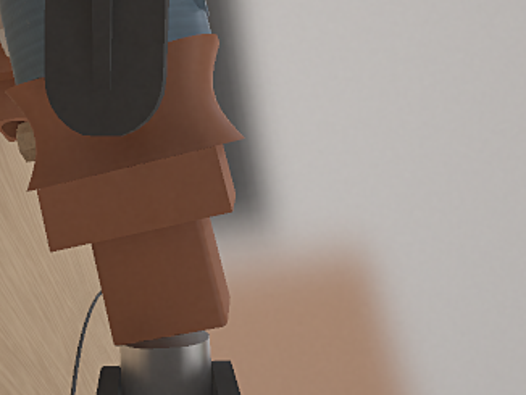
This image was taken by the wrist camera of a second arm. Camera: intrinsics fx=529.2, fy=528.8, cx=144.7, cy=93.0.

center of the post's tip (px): [164, 337]
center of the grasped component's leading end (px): [175, 321]
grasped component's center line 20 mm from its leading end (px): [152, 227]
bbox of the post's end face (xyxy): [119, 326, 209, 348]
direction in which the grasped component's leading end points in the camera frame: [0.24, 0.96, -0.12]
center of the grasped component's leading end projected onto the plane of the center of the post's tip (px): [176, 336]
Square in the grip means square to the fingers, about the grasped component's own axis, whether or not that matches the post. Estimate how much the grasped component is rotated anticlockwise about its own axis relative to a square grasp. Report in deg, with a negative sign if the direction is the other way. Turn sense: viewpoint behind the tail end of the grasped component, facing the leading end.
0
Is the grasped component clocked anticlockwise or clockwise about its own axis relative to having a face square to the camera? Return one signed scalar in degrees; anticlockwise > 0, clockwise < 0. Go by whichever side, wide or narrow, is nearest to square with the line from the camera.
-12
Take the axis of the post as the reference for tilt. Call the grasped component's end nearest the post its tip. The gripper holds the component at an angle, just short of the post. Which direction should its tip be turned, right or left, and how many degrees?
Left, 11 degrees
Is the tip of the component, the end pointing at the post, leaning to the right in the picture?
Yes
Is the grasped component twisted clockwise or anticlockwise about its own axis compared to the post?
clockwise
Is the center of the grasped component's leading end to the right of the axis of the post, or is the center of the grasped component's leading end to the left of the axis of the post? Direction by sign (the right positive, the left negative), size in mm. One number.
+3
